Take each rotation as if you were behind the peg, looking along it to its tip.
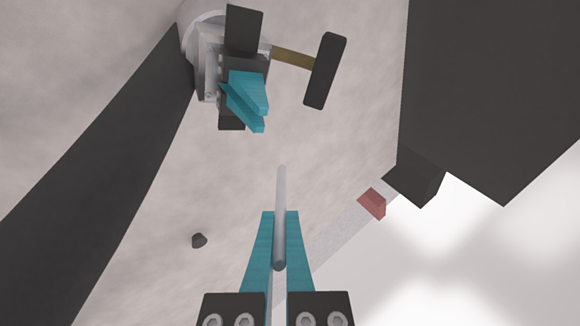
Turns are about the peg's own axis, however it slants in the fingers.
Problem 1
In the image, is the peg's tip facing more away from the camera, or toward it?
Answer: Away
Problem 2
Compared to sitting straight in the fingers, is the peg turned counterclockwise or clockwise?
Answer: Clockwise
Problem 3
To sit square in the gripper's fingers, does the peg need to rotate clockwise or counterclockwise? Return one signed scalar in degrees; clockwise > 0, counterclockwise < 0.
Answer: -10
